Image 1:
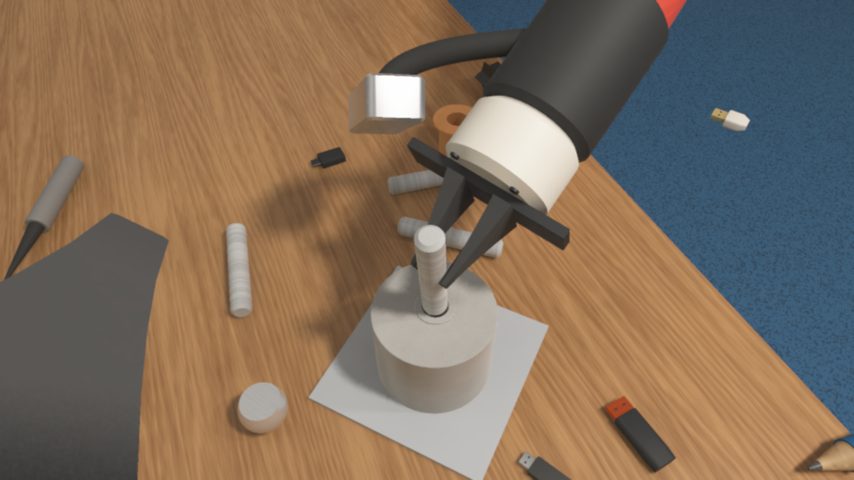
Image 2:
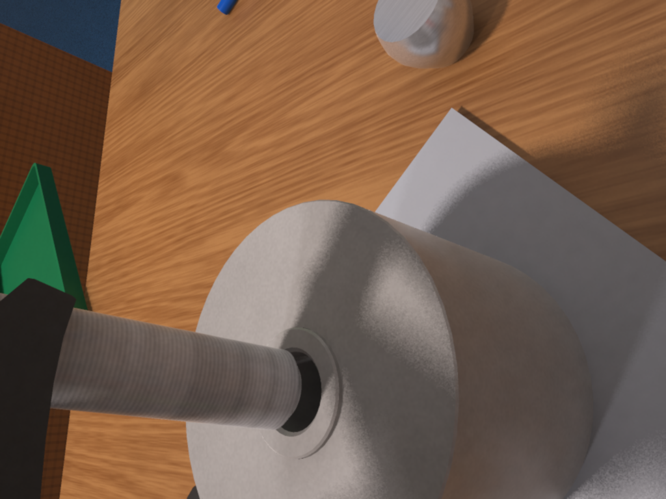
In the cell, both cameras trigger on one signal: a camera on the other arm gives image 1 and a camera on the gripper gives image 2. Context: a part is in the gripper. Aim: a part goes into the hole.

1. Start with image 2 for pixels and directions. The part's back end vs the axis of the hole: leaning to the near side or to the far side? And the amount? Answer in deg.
Far side, 10 deg
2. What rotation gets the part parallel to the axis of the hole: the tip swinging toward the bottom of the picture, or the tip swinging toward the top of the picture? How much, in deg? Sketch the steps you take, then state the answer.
Tip at (285, 390)
30 mm back along its center line: (118, 365)
If it were straight, that would be at (127, 388)
The difference has a component of 23.7 px toward the top of the picture
At about 7.07 px/mm, that's 23.7 / 7.07 = 3.4 mm
Its back end leans asin(3.4 / 30) = 7° that way, so its tip points toward the bottom of the picture
So: Up, 7 deg
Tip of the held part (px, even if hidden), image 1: (435, 304)
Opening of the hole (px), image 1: (435, 305)
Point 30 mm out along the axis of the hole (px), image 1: (435, 273)
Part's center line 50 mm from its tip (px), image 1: (431, 264)
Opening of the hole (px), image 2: (290, 391)
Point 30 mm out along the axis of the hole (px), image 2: (135, 389)
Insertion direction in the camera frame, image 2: [0.69, 0.20, 0.70]
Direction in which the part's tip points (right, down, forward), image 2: [0.79, 0.27, 0.55]
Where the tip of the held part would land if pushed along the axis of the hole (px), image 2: (290, 390)
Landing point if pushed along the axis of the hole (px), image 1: (435, 306)
